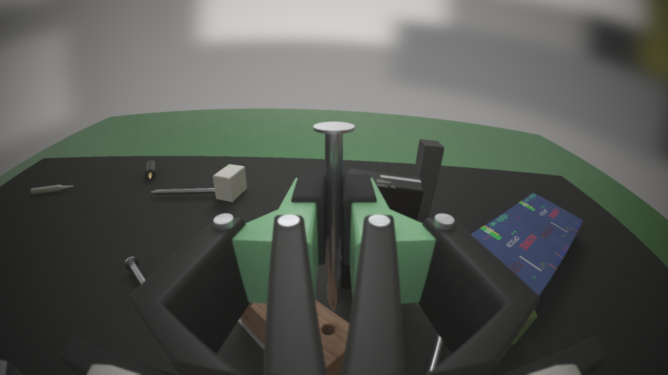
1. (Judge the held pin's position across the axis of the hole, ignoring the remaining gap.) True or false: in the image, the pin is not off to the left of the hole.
True
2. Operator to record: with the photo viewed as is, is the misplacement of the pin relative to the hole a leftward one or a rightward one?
Rightward
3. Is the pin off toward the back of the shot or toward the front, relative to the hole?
Toward the back
